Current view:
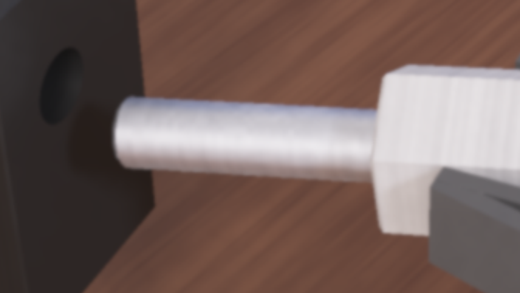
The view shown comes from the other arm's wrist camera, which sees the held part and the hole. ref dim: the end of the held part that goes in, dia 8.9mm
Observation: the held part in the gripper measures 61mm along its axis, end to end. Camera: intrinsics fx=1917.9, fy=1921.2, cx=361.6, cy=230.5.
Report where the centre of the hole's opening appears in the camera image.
[61, 86]
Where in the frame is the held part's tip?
[124, 132]
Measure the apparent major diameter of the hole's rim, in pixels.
80 px
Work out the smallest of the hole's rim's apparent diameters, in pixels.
38 px
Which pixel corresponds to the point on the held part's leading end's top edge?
[126, 103]
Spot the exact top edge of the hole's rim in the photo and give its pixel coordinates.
[73, 47]
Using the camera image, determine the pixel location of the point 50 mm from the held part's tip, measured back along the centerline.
[512, 154]
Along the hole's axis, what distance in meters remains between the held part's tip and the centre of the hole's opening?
0.0087 m
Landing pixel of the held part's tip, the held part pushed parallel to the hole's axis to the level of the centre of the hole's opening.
[65, 113]
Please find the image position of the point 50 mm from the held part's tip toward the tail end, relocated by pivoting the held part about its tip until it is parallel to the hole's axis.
[488, 249]
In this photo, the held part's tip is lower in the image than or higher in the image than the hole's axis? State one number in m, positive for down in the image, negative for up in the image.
0.0031
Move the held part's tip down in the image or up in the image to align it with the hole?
Up
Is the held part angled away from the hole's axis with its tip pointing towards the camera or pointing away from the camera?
Towards
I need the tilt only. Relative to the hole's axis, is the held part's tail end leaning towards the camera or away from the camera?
Away
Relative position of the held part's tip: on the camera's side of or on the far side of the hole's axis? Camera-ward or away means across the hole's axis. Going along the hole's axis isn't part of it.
Far side
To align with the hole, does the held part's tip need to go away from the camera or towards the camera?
Towards
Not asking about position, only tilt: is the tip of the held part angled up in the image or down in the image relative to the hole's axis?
Down
